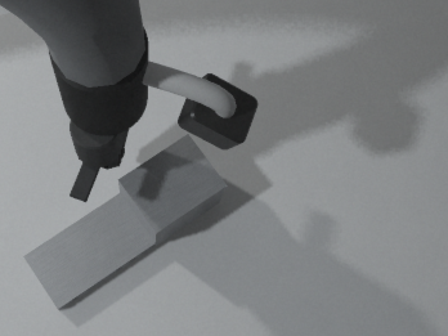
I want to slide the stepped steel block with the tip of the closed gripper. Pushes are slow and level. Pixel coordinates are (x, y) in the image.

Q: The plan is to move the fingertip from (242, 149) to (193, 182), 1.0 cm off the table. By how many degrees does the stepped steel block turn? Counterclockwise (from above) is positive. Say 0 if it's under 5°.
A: 0
